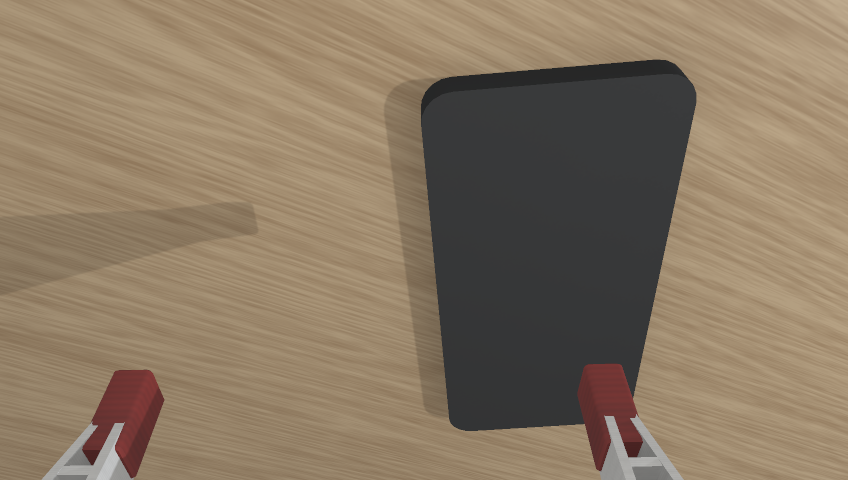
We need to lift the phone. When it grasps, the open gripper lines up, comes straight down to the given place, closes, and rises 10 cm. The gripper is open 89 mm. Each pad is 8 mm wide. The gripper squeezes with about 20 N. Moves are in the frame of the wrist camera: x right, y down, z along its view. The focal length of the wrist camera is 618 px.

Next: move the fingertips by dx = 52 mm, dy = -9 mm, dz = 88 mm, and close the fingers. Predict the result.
It's held firmly, and lifts cleanly.
